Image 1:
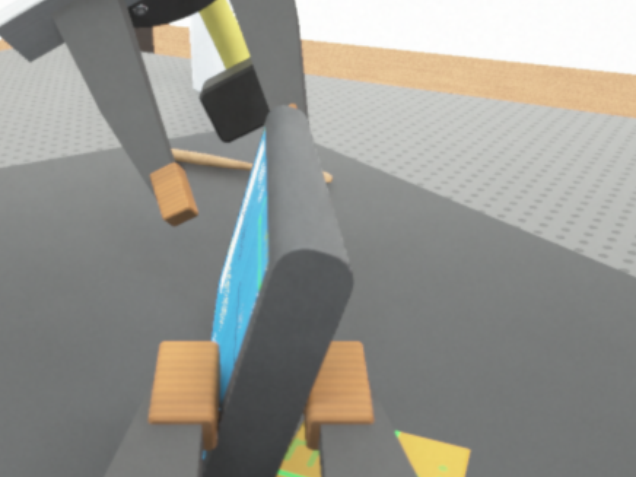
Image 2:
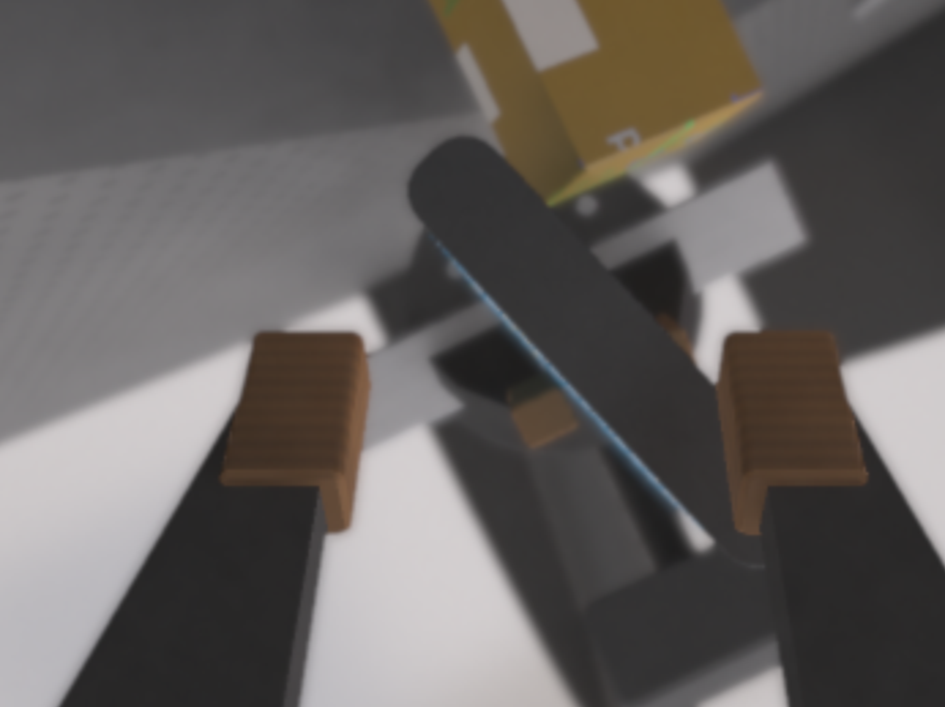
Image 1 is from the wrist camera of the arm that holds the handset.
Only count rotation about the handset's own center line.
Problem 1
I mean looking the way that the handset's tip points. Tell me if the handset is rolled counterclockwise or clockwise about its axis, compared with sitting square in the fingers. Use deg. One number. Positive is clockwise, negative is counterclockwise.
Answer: 17
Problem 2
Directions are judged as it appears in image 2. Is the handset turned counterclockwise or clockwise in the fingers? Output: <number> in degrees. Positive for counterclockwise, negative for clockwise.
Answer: 17
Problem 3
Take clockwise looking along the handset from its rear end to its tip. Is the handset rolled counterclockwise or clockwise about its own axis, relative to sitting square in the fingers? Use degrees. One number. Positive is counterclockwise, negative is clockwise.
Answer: -17
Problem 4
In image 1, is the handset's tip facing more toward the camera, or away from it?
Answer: Away
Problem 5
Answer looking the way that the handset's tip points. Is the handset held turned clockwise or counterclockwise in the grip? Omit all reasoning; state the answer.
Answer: Clockwise
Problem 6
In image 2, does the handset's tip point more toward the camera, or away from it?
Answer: Toward
